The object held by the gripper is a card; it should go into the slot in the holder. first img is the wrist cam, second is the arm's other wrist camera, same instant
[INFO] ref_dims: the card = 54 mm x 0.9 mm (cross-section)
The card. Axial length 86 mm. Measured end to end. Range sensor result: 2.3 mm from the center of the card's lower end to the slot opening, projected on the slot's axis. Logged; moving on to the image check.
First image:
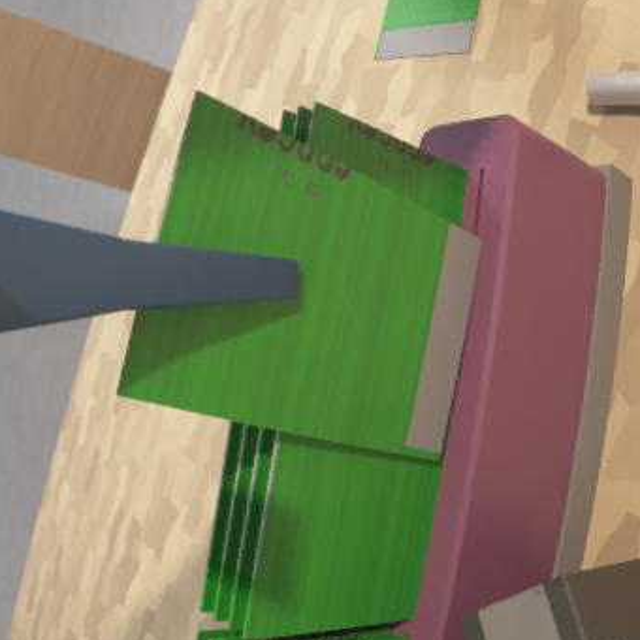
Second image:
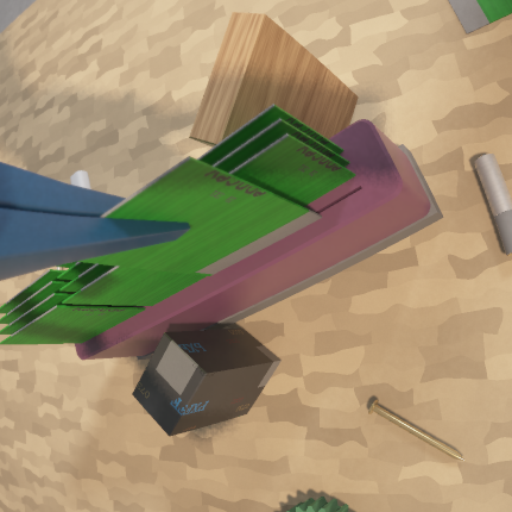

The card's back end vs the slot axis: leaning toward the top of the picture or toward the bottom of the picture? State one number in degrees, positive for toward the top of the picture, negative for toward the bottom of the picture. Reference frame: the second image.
1

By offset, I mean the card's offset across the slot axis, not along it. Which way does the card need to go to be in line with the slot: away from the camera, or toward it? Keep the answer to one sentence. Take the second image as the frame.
It needs to go toward the camera.

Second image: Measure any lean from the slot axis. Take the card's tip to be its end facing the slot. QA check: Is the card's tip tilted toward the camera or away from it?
The tip is tilted 5° away from the camera.
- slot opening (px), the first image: [469, 274]
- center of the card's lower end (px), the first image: [461, 349]
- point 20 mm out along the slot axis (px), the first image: [416, 257]
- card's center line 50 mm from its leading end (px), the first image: [311, 293]
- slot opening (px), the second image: [301, 221]
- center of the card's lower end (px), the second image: [263, 247]
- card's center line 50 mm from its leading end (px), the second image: [190, 231]
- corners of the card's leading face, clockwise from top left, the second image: [212, 273], [318, 217], [319, 219], [212, 274]
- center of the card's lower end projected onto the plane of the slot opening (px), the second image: [266, 248]
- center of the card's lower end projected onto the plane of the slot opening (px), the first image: [467, 350]
